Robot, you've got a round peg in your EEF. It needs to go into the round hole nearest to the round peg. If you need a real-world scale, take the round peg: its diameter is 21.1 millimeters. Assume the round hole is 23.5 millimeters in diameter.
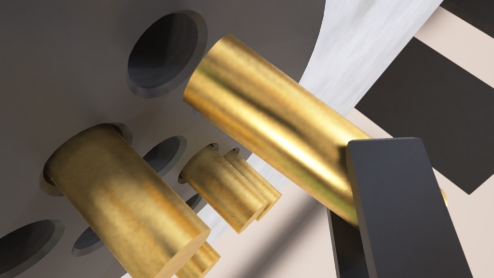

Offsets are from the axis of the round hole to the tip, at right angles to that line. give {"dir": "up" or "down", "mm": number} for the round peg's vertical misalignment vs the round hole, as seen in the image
{"dir": "up", "mm": 4.2}
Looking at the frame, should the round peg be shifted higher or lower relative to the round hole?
Lower
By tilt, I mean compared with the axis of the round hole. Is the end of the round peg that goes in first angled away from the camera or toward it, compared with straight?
toward
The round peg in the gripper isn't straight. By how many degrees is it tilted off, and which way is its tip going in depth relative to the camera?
16°, tip toward the camera
